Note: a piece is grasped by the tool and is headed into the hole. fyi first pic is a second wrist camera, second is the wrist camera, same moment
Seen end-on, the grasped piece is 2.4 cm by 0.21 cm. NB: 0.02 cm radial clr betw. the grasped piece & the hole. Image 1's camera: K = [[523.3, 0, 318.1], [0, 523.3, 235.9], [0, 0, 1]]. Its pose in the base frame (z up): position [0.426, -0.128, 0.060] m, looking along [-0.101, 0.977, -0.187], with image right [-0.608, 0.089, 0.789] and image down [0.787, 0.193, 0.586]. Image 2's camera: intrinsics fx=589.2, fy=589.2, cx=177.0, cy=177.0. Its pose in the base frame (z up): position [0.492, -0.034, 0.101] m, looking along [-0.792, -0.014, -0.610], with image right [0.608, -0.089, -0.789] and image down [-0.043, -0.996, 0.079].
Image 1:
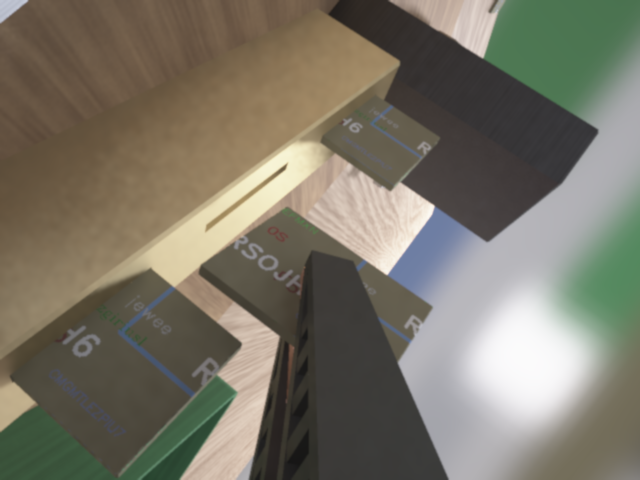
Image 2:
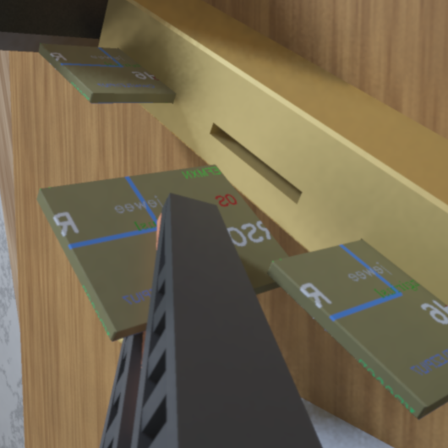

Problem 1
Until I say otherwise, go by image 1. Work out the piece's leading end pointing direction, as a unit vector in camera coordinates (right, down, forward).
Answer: [-0.80, -0.56, 0.22]
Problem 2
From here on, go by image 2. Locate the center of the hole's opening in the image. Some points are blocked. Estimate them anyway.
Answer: [252, 160]
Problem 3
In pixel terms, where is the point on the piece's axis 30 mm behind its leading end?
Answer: [85, 256]
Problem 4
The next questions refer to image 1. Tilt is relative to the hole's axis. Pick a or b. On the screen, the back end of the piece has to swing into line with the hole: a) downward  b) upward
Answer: a
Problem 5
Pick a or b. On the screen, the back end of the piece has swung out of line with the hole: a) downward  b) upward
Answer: b
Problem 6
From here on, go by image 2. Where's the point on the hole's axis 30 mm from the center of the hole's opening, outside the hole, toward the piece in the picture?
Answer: [104, 173]
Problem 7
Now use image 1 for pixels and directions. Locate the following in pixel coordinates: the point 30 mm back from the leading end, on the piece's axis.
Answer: [394, 343]
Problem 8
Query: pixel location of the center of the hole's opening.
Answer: [249, 194]
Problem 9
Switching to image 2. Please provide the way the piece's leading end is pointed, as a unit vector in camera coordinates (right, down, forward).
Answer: [0.80, -0.12, 0.59]
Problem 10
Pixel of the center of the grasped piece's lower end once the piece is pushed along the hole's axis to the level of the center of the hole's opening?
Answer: [285, 213]
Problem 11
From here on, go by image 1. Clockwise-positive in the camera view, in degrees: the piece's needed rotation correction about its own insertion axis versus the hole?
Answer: -11°
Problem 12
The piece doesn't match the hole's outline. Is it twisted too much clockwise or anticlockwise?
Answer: clockwise
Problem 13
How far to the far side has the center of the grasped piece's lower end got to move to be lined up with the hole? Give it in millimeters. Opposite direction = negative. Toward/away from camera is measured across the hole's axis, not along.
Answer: 10
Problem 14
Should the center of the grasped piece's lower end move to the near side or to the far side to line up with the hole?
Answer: Far side
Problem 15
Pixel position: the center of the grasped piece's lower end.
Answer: [246, 236]
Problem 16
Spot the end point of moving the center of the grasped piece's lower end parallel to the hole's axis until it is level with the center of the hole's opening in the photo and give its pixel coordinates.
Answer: [213, 210]
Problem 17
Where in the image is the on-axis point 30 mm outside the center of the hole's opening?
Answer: [377, 290]
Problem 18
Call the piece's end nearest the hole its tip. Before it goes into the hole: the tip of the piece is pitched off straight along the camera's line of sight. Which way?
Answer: Away from the lens
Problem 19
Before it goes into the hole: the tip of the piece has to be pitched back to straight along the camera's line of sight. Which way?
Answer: Toward the lens
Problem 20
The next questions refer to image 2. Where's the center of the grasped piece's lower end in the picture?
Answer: [253, 219]
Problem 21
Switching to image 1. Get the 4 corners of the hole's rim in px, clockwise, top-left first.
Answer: [206, 224], [288, 161], [285, 169], [204, 233]
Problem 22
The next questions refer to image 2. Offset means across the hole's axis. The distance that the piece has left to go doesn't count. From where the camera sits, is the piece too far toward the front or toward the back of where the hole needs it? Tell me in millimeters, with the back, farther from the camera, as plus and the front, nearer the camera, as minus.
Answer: -6 mm
